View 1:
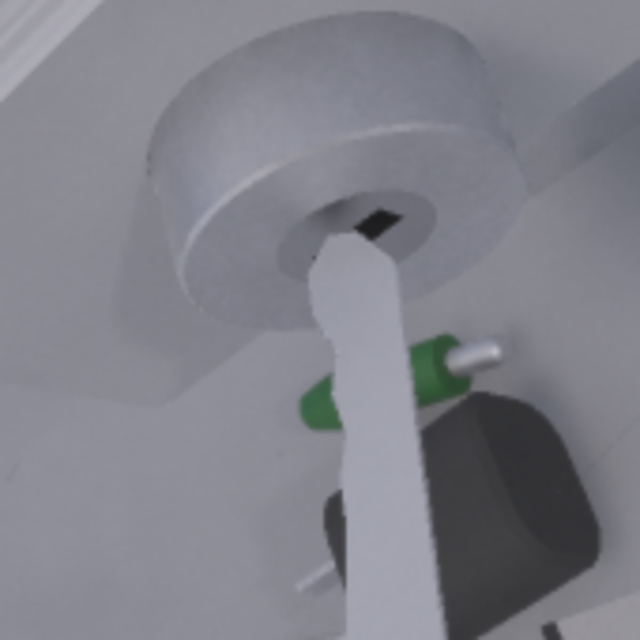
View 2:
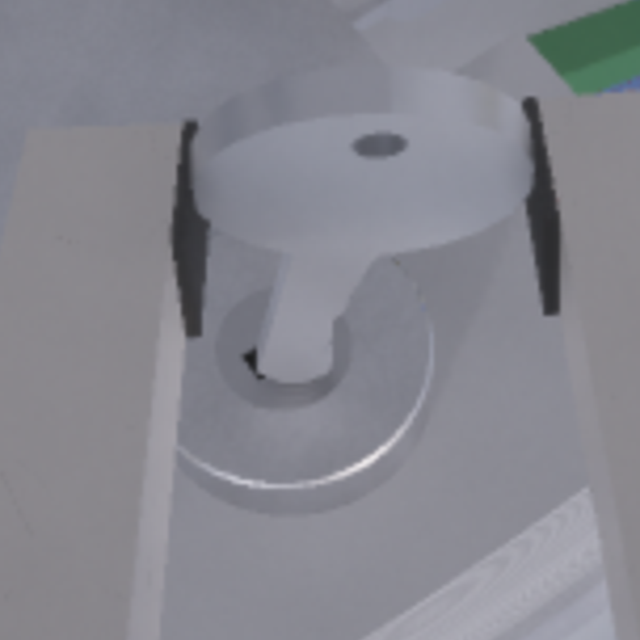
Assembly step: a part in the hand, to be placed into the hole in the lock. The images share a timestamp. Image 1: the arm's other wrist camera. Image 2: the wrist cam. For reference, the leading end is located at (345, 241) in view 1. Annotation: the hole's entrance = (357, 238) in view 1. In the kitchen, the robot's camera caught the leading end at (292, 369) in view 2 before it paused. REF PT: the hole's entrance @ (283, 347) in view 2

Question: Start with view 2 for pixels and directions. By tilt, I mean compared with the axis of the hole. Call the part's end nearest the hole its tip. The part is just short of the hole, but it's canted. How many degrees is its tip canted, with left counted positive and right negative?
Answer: +10°
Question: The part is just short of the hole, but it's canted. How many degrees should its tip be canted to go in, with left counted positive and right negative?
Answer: -10°
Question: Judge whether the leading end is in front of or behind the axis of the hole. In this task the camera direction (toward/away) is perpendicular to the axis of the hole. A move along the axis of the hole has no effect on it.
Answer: In front
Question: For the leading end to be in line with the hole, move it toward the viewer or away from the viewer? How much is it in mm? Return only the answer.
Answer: 3 mm away
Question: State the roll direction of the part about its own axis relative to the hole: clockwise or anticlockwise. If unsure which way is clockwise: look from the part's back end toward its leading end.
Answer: Clockwise
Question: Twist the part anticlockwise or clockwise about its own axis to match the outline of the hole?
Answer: Anticlockwise
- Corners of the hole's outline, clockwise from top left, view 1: (309, 259), (378, 207), (405, 216), (336, 267)
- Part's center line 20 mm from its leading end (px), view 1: (374, 482)
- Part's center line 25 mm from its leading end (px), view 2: (326, 272)
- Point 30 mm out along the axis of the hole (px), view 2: (259, 231)
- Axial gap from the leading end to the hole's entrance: 2 mm
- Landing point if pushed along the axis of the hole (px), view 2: (293, 374)
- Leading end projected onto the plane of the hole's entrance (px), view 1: (339, 225)
